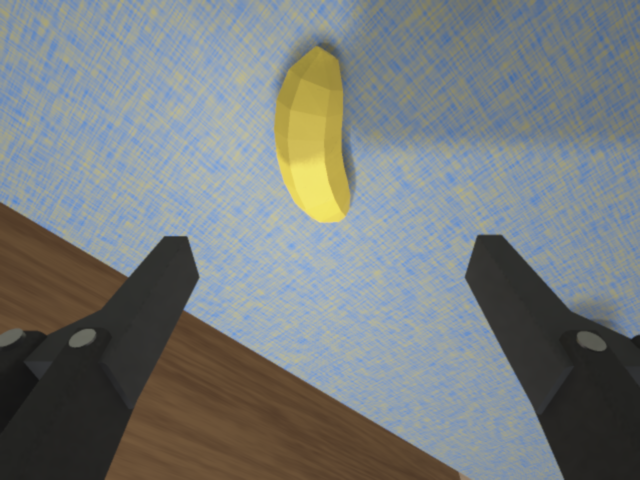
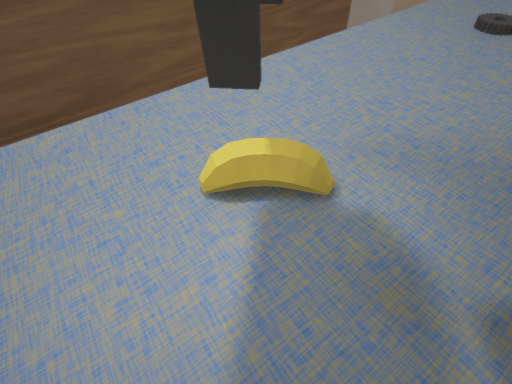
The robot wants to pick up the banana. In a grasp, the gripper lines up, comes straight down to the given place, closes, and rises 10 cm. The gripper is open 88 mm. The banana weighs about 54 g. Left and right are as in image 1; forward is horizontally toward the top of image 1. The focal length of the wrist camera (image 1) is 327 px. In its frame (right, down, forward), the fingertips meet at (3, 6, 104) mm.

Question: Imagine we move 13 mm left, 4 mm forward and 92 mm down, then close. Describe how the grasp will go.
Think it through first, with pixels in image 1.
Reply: Open fingertips: (226, 150) and (387, 148)
Their height above the table: 12 mm
Way in: clear.
The fingers overlap it by 18 mm from their tips.
Width at the pads: 36 mm
Once gripped, the pads press on it about 5° from head-on.
Weight: about 54 g
Center of mass: (314, 152), 3 mm horizontally from the middle of where it's gripped
The pads can hold that.
Answer: It's held firmly, and lifts cleanly.

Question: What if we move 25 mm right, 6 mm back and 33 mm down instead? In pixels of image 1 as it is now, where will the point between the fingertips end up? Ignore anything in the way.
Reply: (391, 220)

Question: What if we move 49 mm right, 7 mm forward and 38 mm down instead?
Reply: (454, 187)

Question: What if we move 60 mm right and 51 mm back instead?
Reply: (477, 360)
